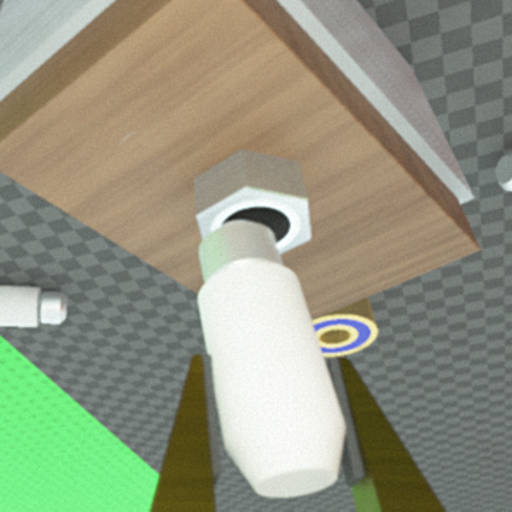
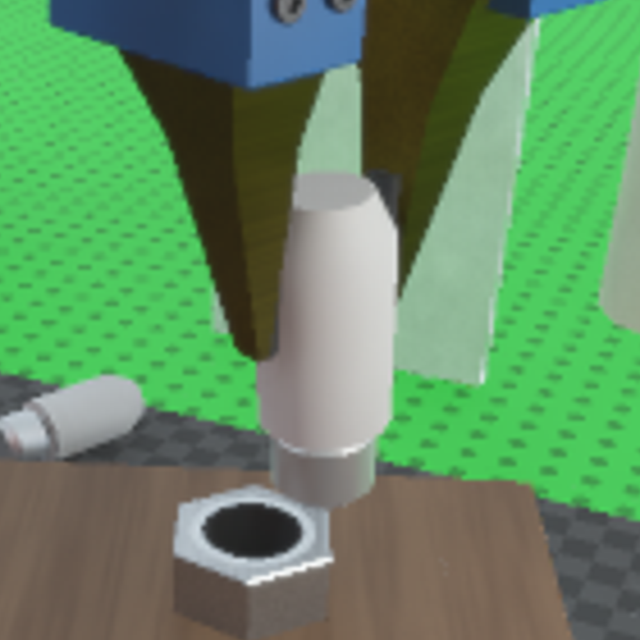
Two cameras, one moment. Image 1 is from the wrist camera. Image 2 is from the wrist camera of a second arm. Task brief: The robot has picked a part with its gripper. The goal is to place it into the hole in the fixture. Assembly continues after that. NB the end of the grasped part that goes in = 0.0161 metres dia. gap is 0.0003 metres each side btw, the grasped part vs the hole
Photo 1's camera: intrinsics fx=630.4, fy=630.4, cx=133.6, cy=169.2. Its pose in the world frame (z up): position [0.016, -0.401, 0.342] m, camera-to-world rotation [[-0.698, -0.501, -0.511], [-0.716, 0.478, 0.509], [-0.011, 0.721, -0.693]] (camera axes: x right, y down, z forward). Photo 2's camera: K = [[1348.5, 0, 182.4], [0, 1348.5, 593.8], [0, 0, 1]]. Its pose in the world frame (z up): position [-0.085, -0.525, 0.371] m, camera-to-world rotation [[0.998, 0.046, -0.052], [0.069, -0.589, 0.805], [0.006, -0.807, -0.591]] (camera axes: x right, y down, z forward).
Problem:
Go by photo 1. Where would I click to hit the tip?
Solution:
(234, 237)

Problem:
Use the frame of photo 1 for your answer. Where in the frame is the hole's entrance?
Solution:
(255, 228)

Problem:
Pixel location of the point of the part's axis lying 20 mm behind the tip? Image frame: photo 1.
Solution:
(255, 320)

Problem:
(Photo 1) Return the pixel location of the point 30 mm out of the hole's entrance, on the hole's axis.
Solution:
(273, 346)

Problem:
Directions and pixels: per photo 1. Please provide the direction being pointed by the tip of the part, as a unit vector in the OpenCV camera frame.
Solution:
[-0.09, -0.71, 0.70]

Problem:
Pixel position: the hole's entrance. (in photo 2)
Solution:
(252, 530)

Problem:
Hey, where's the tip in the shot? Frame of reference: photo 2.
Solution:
(323, 488)

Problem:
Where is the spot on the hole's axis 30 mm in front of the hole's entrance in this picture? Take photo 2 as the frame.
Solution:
(260, 364)

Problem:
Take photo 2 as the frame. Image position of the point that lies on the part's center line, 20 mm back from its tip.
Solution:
(324, 379)

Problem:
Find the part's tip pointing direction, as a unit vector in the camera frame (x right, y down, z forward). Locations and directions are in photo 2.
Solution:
[0.06, 0.76, 0.65]

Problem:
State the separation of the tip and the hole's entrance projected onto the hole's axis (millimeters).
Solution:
9.4

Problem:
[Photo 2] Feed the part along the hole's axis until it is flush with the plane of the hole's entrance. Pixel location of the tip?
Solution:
(319, 537)

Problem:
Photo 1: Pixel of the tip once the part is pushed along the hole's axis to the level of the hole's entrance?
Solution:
(230, 204)

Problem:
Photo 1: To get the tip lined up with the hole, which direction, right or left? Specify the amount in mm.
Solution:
4.8 mm right

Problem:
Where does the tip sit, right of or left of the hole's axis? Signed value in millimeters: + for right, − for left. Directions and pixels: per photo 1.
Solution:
-4.8

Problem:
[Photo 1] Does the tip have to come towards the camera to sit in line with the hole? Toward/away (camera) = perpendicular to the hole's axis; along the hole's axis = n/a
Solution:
no

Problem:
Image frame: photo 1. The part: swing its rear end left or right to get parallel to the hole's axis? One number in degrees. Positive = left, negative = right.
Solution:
5.6

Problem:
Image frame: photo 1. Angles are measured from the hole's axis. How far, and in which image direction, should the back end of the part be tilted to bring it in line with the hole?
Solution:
5.6° to the left

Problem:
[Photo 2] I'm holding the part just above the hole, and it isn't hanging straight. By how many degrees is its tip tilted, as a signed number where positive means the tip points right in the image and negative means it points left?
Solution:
3.4°

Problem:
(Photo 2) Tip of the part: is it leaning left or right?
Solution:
Right.
